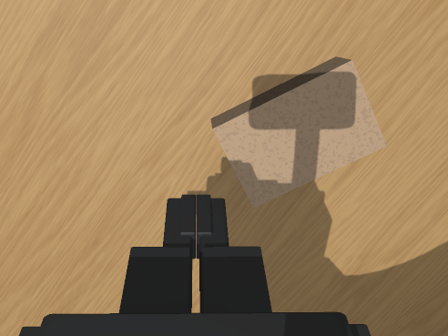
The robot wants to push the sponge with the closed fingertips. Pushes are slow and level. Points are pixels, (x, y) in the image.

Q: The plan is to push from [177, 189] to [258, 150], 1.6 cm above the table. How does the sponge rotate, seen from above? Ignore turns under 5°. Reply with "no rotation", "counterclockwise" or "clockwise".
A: no rotation
